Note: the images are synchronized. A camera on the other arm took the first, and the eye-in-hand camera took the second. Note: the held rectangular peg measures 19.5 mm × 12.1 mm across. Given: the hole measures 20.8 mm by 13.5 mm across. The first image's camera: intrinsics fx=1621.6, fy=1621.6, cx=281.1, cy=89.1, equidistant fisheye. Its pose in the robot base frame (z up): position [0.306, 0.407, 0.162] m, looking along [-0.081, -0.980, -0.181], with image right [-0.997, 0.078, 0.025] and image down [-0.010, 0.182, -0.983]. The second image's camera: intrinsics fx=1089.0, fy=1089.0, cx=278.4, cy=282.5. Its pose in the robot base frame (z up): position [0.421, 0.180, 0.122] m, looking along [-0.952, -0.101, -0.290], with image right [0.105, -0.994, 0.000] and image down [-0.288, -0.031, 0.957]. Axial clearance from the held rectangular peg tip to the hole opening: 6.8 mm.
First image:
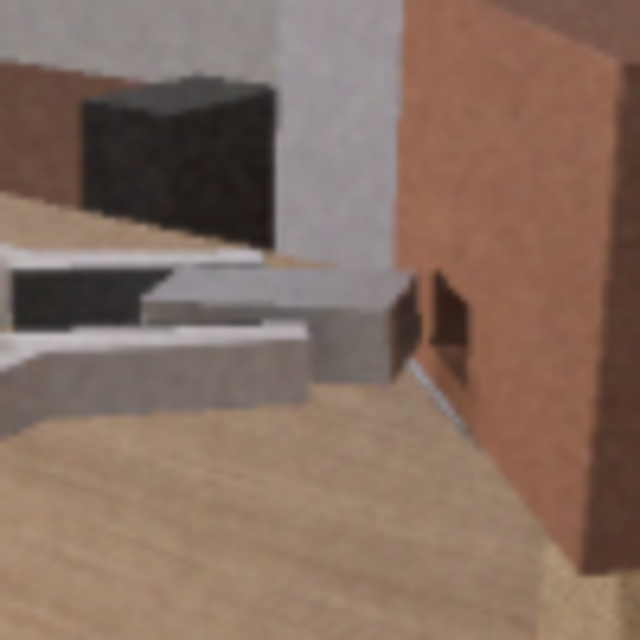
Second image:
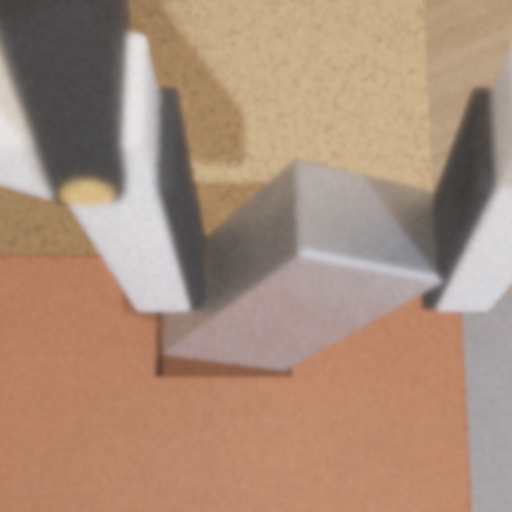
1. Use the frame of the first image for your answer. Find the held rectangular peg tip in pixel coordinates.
[407, 327]
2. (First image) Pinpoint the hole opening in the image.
[449, 327]
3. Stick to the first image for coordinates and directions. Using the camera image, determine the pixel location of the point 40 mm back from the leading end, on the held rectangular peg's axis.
[166, 316]
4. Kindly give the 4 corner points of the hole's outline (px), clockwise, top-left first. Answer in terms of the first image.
[433, 266], [471, 306], [466, 391], [429, 346]
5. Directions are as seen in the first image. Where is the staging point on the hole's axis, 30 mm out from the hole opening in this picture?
[259, 335]
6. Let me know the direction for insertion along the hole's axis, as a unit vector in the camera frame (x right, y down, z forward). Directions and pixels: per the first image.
[0.98, -0.01, 0.18]
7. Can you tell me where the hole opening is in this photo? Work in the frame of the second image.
[223, 334]
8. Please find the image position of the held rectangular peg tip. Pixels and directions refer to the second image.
[223, 324]
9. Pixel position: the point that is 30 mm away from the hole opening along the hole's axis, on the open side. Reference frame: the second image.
[212, 276]
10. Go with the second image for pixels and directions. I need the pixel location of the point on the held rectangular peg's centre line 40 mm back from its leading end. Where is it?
[369, 221]
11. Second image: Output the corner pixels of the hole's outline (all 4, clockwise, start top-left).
[157, 291], [291, 291], [291, 377], [154, 377]
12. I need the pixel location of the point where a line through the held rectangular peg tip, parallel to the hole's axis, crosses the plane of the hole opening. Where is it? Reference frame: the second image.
[225, 335]
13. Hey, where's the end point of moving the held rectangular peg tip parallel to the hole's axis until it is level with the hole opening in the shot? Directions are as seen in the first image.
[449, 325]
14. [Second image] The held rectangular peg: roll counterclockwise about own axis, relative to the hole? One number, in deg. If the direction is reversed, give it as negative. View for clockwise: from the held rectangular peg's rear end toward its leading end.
0
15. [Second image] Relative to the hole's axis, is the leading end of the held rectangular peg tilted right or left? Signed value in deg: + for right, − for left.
-28
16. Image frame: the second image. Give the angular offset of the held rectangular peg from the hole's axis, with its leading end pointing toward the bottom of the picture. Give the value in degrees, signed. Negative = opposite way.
5
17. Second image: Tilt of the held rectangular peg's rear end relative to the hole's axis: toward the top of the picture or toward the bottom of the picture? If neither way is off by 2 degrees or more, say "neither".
Up
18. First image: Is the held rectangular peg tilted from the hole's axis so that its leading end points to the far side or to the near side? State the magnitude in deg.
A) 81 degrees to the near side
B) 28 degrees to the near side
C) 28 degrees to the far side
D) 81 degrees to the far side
B
